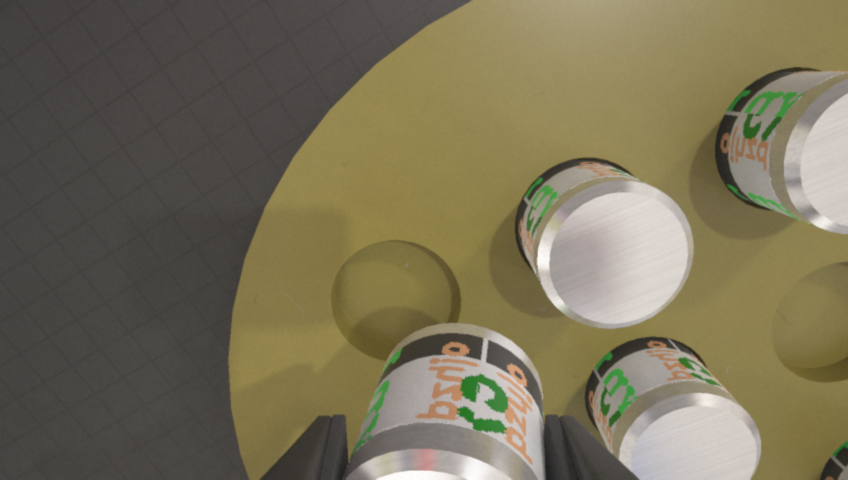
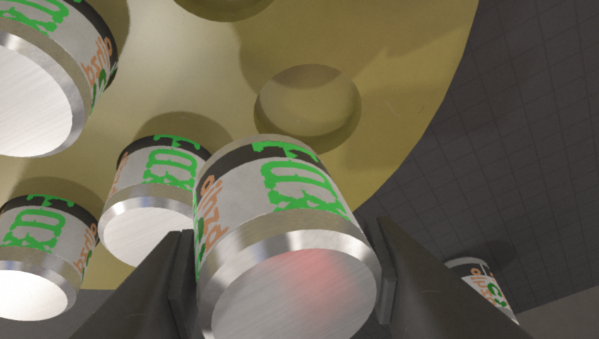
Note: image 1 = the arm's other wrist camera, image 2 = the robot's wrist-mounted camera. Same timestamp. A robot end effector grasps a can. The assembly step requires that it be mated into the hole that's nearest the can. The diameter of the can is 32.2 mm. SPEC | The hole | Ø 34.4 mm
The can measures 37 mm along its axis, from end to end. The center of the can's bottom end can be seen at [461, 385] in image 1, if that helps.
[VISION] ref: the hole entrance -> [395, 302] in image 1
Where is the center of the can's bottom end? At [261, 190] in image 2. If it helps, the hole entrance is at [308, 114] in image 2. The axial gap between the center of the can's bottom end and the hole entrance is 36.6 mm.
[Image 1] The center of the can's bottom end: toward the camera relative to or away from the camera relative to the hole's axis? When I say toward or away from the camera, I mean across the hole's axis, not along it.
Away
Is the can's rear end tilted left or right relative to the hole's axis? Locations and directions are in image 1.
Left
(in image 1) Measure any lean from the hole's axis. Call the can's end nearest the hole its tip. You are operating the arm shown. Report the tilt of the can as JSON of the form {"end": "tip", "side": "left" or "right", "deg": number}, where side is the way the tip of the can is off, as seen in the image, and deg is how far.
{"end": "tip", "side": "right", "deg": 8}
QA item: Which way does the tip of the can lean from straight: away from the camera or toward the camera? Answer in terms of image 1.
The tip leans 9° toward the camera.
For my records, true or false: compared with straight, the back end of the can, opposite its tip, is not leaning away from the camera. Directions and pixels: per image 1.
False
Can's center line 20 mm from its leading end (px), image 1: [449, 458]
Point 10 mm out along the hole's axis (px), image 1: [393, 317]
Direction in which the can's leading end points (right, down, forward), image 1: [0.16, -0.40, 0.90]
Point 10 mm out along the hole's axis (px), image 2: [312, 132]
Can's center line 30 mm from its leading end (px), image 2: [288, 282]
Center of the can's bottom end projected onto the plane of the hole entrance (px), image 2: [258, 108]
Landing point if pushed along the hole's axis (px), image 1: [454, 314]
